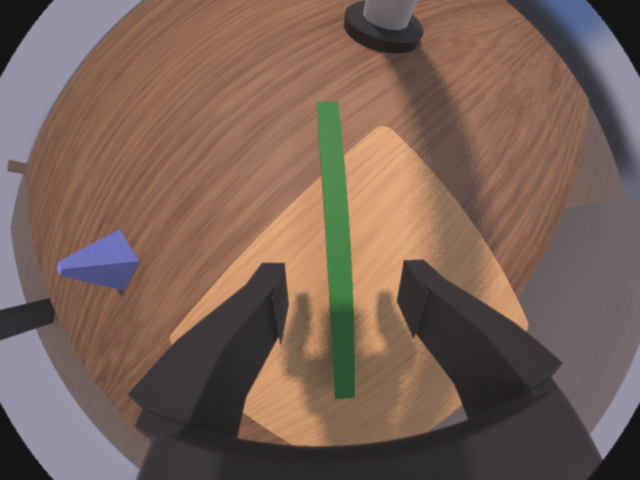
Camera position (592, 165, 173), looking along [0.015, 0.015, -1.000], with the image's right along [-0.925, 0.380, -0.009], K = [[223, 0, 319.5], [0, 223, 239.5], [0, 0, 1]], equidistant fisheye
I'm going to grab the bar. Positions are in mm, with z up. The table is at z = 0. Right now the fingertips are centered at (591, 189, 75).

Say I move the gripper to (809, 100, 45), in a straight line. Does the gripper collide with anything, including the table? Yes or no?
Yes

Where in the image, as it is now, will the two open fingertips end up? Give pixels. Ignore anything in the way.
(77, 259) and (99, 261)

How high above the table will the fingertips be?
45 mm

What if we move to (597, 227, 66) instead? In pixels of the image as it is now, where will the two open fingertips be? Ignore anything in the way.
(308, 348) and (403, 342)
